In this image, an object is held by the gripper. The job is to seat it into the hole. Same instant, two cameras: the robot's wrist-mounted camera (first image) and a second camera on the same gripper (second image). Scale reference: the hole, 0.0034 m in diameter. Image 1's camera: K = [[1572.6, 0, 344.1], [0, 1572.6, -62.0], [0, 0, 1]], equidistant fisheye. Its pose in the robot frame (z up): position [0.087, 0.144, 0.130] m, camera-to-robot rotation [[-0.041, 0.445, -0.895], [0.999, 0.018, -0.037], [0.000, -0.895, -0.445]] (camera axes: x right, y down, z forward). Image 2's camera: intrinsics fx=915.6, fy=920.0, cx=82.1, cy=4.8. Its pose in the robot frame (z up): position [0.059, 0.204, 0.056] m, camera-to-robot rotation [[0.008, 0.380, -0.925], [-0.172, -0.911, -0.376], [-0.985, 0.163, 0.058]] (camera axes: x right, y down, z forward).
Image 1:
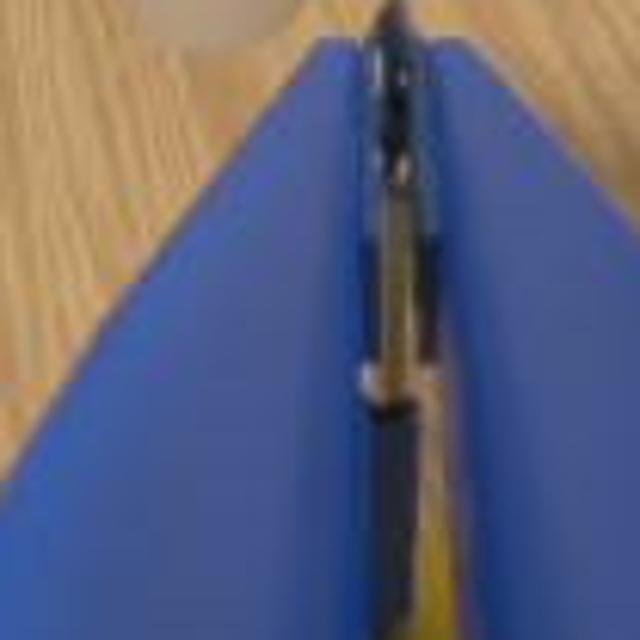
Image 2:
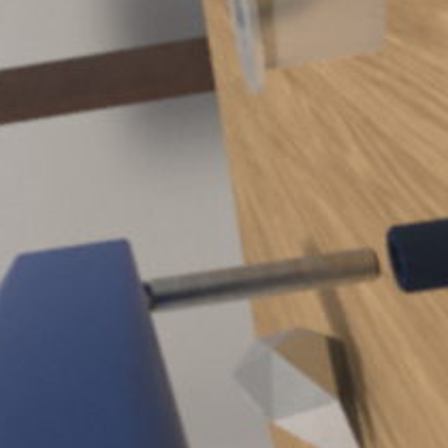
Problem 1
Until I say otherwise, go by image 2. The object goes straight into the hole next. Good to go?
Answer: Yes. It's lined up and straight, so push it straight in.
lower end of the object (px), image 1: [386, 393]
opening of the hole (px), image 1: [385, 408]
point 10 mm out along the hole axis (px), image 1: [387, 322]
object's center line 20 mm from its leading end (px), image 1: [389, 208]
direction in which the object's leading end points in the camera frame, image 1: [0.00, 0.90, 0.45]
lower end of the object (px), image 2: [376, 263]
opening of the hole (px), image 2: [395, 260]
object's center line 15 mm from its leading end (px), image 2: [222, 285]
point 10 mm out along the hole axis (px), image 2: [291, 275]
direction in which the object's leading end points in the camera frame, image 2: [0.98, -0.16, -0.06]
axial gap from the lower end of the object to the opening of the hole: 2 mm
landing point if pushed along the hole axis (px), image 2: [395, 260]
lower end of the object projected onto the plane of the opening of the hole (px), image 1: [385, 408]
